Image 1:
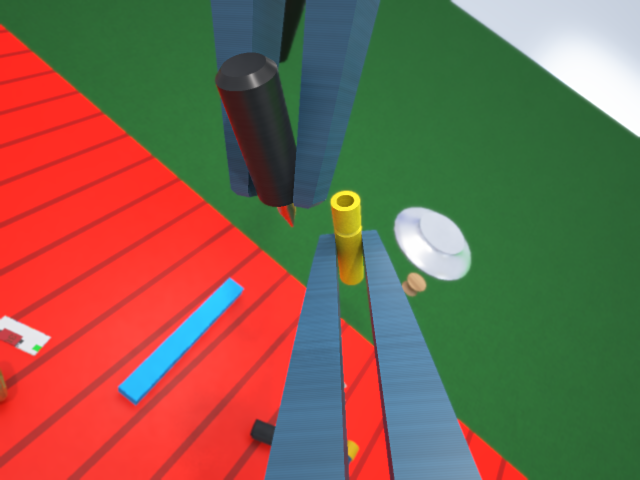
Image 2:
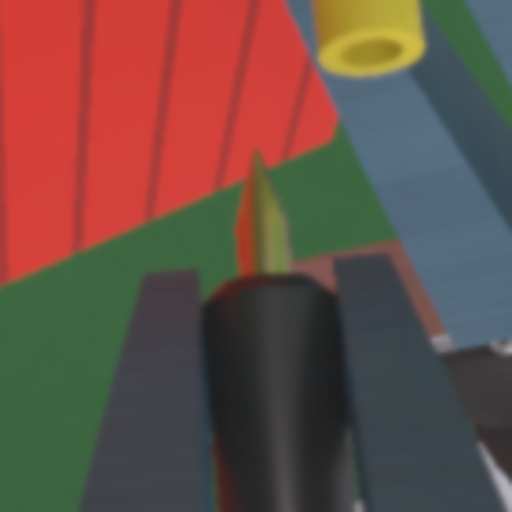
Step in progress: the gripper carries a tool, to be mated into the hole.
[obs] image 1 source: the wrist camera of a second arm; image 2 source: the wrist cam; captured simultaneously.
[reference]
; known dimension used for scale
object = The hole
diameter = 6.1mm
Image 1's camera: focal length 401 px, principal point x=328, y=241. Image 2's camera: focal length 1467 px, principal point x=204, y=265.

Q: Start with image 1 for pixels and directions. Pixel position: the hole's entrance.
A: x=345, y=200
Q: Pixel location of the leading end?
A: x=292, y=225
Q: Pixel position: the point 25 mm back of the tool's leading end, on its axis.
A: x=274, y=166
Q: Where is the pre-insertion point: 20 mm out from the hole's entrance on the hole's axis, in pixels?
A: x=341, y=152
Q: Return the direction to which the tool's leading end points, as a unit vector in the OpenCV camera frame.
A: [0.13, 0.61, 0.78]
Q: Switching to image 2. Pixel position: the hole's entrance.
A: x=371, y=53
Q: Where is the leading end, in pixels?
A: x=256, y=150
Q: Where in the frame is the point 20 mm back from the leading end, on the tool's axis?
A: x=271, y=334
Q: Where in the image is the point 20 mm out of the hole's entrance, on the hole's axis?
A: x=395, y=252
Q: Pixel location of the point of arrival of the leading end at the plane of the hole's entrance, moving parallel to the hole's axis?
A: x=254, y=133
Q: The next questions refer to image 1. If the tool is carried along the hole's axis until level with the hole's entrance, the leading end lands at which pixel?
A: x=293, y=230
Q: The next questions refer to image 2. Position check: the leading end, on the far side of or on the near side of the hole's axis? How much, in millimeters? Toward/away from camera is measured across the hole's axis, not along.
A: 17 mm to the far side
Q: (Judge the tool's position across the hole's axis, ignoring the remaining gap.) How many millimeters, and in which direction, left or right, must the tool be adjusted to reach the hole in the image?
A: 12 mm, right
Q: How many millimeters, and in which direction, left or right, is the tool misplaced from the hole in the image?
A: 12 mm, left
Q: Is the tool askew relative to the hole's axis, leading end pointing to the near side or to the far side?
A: near side
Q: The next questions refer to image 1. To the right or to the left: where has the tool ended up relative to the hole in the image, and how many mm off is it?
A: To the left, 18 mm
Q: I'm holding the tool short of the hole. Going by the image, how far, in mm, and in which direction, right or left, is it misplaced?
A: 18 mm, left
